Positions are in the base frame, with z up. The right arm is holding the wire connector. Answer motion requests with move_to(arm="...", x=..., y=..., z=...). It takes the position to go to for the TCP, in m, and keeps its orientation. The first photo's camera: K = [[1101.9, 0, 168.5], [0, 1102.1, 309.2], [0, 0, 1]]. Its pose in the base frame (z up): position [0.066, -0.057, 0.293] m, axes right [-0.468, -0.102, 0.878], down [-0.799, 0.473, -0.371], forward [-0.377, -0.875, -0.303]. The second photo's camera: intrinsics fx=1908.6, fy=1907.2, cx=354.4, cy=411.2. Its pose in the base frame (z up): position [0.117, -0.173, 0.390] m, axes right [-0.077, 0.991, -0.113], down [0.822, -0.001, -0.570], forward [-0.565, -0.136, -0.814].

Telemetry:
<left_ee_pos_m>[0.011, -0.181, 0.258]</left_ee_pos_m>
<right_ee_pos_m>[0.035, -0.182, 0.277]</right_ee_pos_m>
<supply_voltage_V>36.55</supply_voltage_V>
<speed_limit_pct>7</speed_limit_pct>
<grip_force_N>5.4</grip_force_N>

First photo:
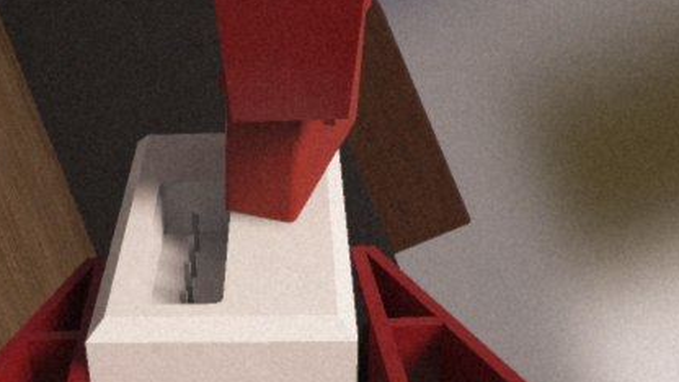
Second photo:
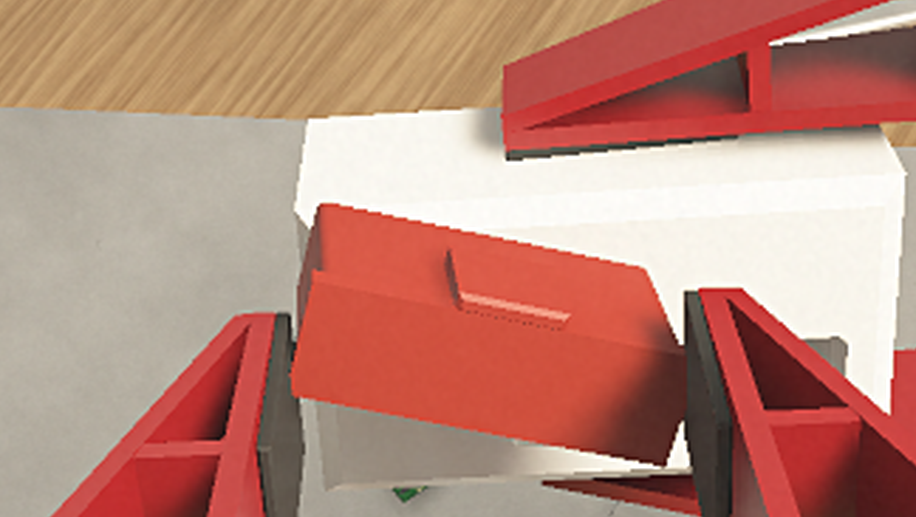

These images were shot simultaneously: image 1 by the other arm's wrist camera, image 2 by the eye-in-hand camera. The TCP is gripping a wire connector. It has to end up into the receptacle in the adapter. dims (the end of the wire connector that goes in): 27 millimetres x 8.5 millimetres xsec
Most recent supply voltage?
36.55 V

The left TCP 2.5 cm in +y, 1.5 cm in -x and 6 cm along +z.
move_to(arm="left", x=-0.004, y=-0.156, z=0.318)
